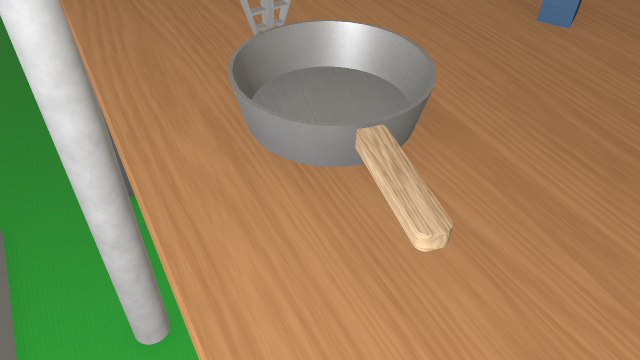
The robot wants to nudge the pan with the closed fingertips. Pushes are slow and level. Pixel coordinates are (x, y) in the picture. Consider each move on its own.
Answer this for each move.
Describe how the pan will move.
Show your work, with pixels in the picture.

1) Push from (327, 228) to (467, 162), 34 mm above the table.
Center of mass: (333, 100)
Looking along the push, its line passes 131 mm right of the center of mass.
Pushing on the right turns it counterclockwise.
Answer: It slides, and turns counterclockwise by about 25° (seen from above).

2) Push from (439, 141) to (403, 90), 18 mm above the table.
Center of mass: (333, 100)
Looking along the push, its line passes 61 mm right of the center of mass.
Pushing on the right turns it counterclockwise.
Answer: It slides, and turns counterclockwise by about 25° (seen from above).
